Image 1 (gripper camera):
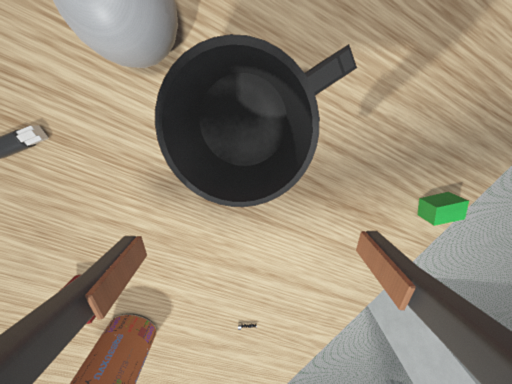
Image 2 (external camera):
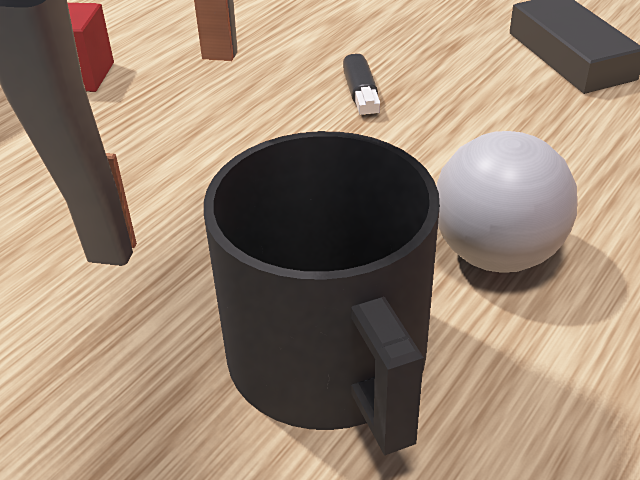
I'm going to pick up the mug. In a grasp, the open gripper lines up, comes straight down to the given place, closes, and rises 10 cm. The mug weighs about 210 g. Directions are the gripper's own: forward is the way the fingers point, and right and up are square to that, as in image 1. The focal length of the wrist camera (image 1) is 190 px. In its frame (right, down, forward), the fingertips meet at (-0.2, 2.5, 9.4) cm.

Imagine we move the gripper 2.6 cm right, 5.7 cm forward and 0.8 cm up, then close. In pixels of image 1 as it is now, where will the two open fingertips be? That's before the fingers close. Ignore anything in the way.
(216, 185) and (355, 183)

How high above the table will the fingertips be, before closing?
4.6 cm

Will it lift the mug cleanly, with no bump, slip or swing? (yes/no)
no

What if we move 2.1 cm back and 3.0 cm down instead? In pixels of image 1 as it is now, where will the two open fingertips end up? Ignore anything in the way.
(137, 329) and (367, 322)

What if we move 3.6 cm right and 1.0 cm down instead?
(219, 258) and (420, 254)
